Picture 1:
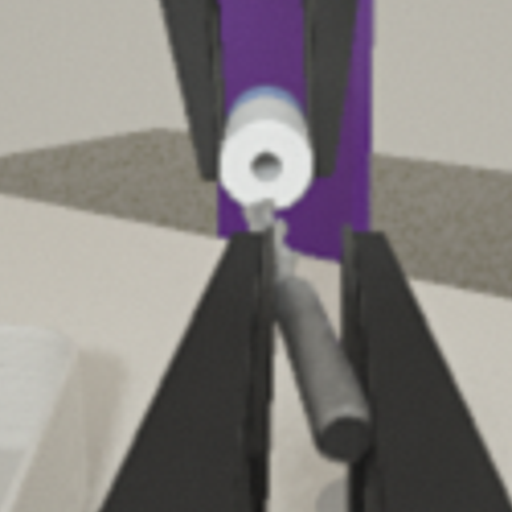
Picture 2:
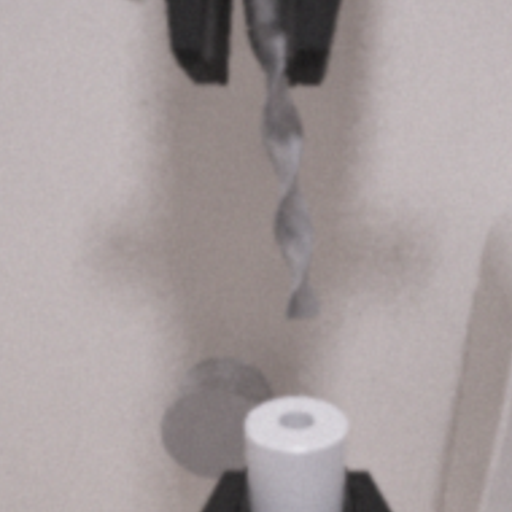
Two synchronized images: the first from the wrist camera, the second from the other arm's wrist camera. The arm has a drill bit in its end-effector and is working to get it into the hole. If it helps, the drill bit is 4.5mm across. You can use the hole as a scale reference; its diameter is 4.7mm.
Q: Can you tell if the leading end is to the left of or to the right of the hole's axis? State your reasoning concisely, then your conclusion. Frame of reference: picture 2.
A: Leading end at (303, 315), hole at (296, 420)
Gap along the axis ≈ 13.9 mm
Pushed straight in, it lands at (302, 415)
Its miss has a component of 6.4 px right
Scale that way ≈ 7.8 px/mm
Offset = 6.4 / 7.8 = 0.8 mm
So: Right
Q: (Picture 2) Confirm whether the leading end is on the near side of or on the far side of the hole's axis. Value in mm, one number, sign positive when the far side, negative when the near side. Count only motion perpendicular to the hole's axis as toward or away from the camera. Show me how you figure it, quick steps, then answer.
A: Picture 2: leading end at (303, 315), hole at (296, 420)
Picture 1: leading end at (260, 207), hole at (266, 167)
Let g be the gap along the axis, d the offset away from picture 2's camera, and s the offset to the right in picture 2
s ≈ 0.8 mm
In picture 2 it looks 12.5 mm out along the axis: 0.86 g + 0.51 d = 12.5
In picture 1 it looks 5.1 mm out along the axis: 0.29 g + 0.96 d + 0.04 s = 5.1
Solving: g = 13.9 mm, d = 1.1 mm
So: 1.1
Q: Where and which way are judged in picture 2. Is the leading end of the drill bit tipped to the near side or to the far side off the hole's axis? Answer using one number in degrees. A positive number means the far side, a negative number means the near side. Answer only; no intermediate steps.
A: 4
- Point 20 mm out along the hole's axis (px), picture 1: (266, 214)
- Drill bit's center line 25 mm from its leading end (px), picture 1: (283, 269)
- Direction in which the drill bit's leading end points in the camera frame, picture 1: [-0.13, -0.32, 0.94]
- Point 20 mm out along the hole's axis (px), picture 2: (296, 268)
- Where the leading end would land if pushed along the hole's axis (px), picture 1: (260, 174)
